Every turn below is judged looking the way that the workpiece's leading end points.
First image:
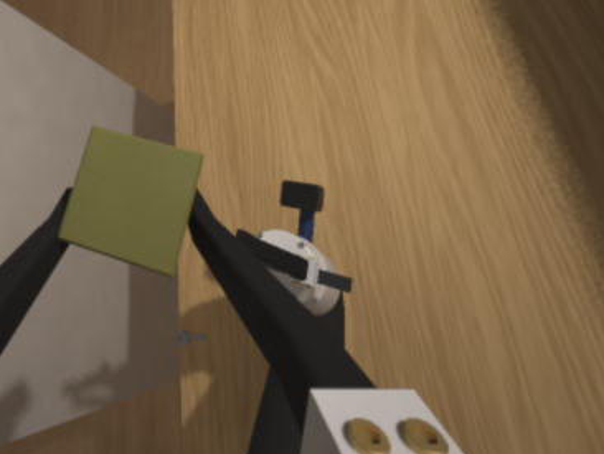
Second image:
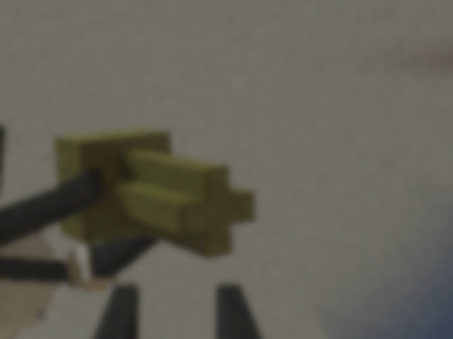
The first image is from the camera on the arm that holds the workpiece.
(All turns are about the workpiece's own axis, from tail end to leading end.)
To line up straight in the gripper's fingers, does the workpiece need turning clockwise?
no

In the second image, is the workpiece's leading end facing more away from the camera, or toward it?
toward
